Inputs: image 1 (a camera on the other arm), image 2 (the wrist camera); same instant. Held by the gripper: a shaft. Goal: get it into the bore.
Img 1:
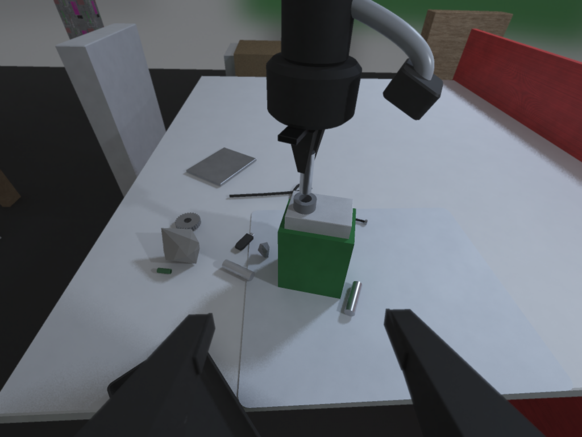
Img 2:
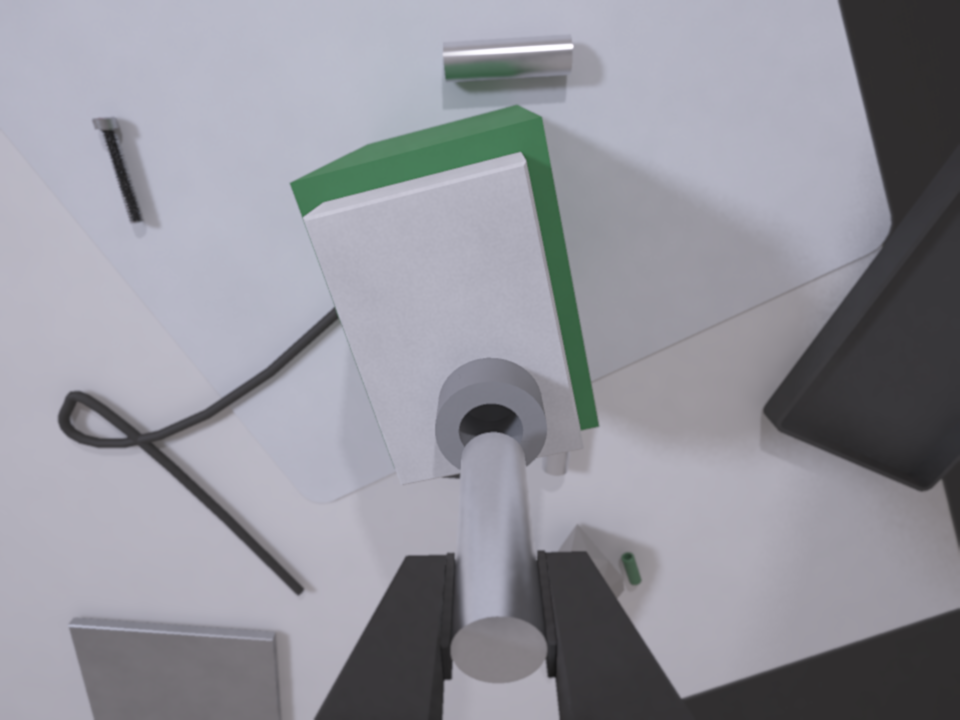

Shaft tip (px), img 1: (305, 190)
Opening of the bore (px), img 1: (305, 198)
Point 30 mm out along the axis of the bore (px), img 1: (306, 177)
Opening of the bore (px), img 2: (490, 431)
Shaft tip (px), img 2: (493, 459)
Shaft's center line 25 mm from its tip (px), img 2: (495, 535)
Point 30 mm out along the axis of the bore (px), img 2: (493, 511)
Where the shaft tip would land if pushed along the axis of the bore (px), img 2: (492, 433)
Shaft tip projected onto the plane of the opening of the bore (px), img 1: (304, 198)
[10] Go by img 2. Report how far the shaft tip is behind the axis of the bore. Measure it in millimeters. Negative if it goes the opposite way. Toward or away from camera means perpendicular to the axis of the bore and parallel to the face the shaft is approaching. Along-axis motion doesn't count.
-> +0.5
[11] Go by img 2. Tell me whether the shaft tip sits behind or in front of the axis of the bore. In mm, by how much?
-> Behind, 0.5 mm
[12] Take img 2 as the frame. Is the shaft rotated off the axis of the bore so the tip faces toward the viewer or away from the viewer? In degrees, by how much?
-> 0 deg
